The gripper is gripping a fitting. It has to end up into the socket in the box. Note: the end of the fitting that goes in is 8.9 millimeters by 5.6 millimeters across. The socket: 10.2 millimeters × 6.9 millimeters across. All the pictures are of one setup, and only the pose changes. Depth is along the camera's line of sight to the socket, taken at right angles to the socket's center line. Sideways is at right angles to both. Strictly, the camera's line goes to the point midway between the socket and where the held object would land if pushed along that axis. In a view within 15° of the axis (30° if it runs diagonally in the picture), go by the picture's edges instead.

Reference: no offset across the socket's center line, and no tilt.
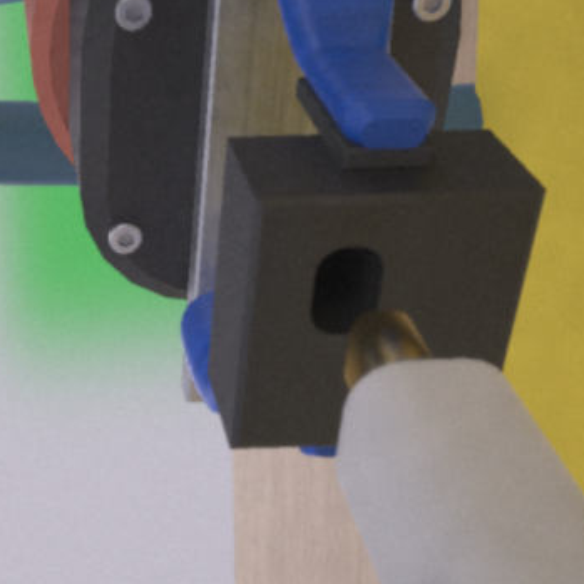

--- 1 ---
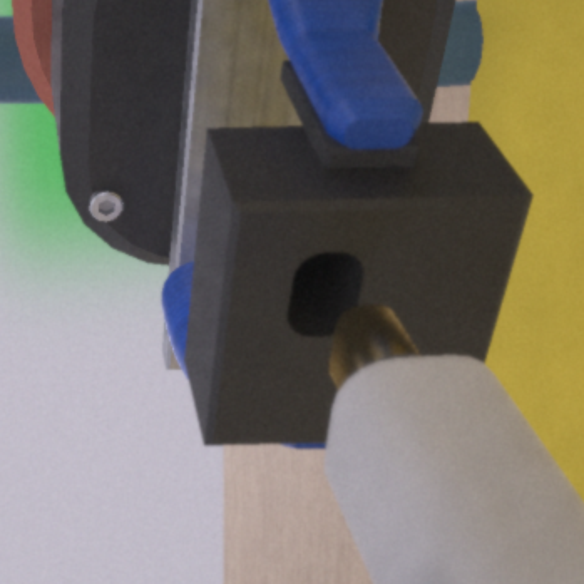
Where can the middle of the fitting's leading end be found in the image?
x=361, y=343

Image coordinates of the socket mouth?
x=325, y=295

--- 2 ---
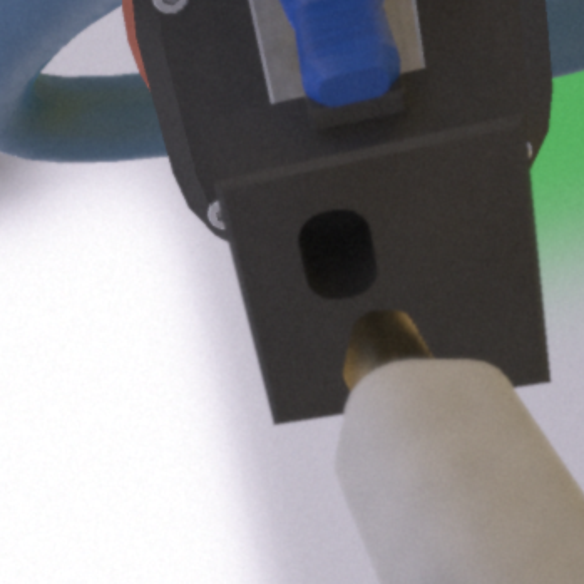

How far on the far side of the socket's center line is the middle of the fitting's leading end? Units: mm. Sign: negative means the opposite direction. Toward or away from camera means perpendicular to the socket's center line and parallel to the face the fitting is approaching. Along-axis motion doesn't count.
5

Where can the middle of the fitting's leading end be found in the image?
x=376, y=348

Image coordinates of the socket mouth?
x=337, y=255

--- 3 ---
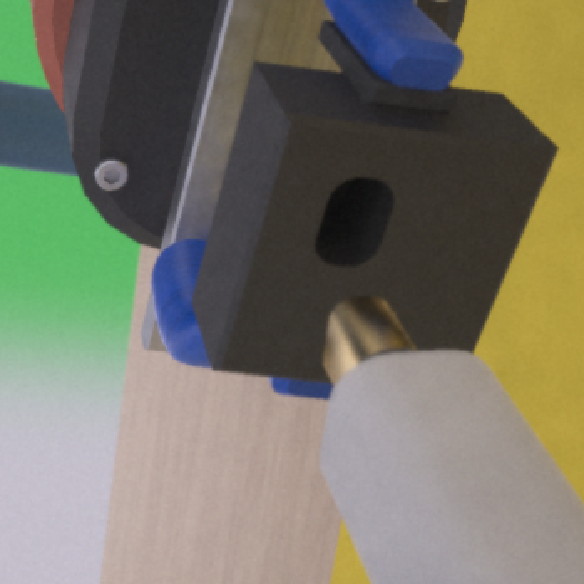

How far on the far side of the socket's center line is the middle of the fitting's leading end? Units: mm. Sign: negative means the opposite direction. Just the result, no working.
1

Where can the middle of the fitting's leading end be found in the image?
x=355, y=335

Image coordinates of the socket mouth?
x=354, y=223

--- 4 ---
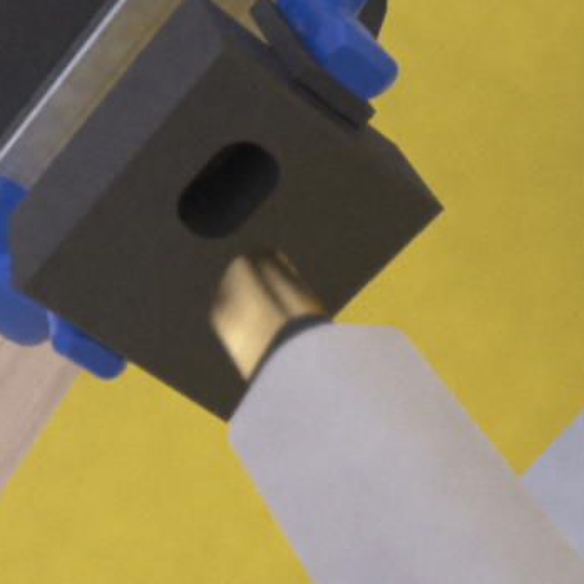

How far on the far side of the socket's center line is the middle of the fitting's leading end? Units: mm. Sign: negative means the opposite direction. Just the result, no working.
5

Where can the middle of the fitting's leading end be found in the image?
x=243, y=286

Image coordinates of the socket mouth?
x=227, y=191

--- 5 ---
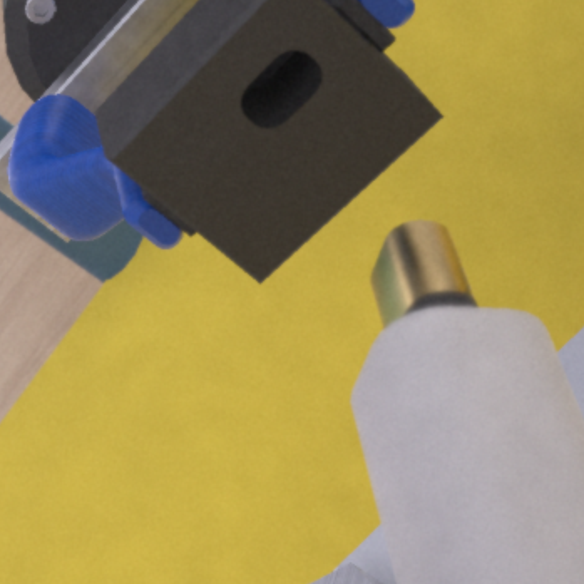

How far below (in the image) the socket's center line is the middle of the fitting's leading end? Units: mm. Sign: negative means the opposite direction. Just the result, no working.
-1

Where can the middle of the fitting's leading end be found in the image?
x=408, y=256

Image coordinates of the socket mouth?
x=281, y=90

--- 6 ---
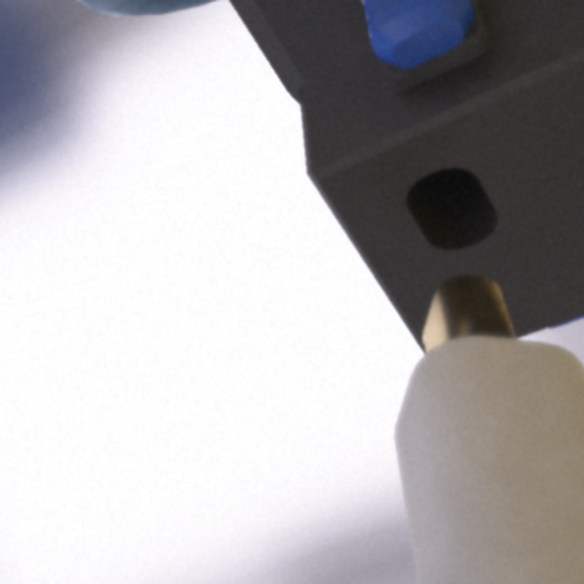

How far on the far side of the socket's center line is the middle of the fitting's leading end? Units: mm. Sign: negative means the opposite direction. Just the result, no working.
2

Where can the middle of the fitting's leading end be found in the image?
x=460, y=313

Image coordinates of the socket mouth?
x=452, y=210
